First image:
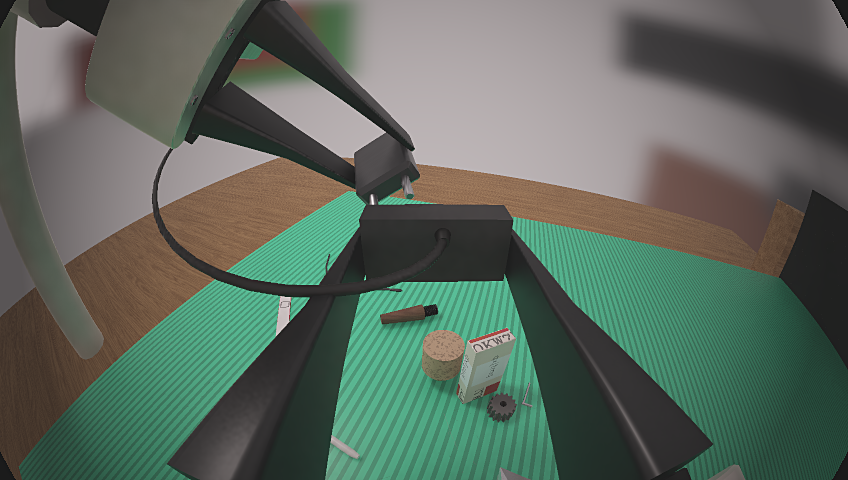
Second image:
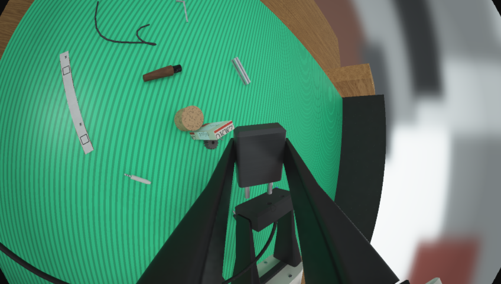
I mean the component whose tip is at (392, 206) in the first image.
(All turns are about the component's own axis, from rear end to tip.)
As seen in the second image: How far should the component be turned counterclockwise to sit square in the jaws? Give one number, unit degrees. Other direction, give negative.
-15
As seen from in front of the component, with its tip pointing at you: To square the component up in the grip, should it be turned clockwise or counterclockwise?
counterclockwise
